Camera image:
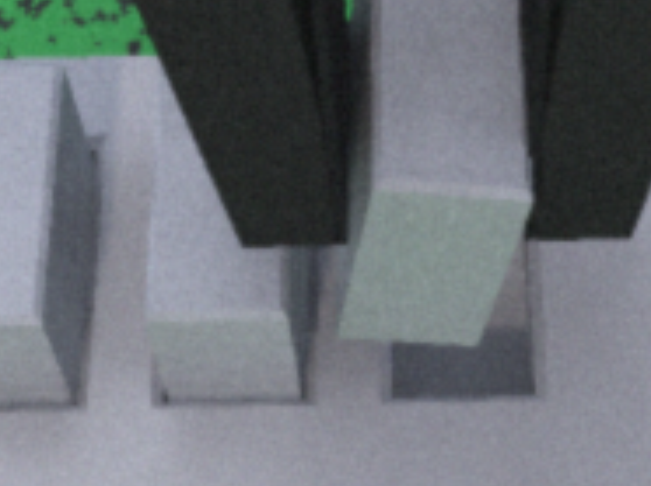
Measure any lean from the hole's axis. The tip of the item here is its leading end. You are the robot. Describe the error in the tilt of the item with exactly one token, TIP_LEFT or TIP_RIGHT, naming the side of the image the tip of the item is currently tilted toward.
TIP_LEFT
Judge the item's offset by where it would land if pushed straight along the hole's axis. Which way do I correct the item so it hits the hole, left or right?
right
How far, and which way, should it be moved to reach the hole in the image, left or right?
5 mm right
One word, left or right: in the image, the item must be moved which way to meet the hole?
right
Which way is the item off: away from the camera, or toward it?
toward
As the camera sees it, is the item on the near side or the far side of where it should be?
the near side
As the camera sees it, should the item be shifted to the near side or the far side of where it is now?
the far side
